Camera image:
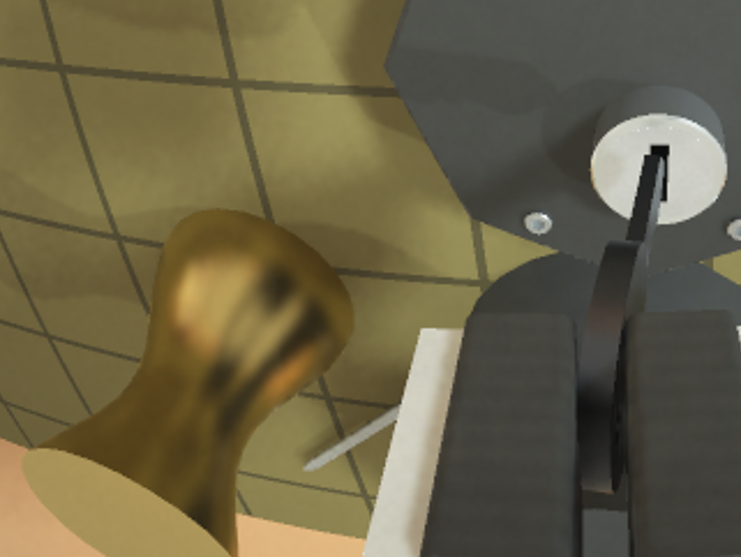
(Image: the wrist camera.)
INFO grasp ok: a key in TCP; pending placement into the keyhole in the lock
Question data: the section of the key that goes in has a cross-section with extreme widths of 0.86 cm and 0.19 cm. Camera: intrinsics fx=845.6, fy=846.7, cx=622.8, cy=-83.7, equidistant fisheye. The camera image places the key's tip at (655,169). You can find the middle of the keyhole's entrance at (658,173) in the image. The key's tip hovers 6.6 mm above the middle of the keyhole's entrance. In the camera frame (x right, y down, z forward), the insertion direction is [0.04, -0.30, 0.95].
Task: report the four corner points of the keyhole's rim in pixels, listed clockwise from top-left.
(649,144), (669,144), (666,202), (648,201)
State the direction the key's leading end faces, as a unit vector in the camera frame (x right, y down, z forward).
[0.15, -0.33, 0.93]
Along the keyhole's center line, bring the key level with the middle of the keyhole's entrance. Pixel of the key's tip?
(656,139)
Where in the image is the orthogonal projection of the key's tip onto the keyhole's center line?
(658,204)
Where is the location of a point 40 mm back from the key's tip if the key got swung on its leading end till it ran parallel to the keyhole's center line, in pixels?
(649,440)
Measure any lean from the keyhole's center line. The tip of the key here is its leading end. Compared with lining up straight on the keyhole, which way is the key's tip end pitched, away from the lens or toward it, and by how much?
Toward the lens, 2°
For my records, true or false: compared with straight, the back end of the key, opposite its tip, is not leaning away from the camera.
False
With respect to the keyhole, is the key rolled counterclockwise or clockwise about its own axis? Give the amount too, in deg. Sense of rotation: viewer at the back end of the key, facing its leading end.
Counterclockwise, 1°
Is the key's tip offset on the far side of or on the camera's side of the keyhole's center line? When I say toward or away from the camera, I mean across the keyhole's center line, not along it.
Camera's side
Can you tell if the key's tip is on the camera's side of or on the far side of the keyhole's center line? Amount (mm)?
Camera's side, 5.3 mm
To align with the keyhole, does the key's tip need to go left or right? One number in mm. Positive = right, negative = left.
0.4
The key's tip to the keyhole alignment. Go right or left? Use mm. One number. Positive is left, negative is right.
-0.4
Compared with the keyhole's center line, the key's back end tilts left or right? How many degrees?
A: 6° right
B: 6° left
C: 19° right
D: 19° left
B
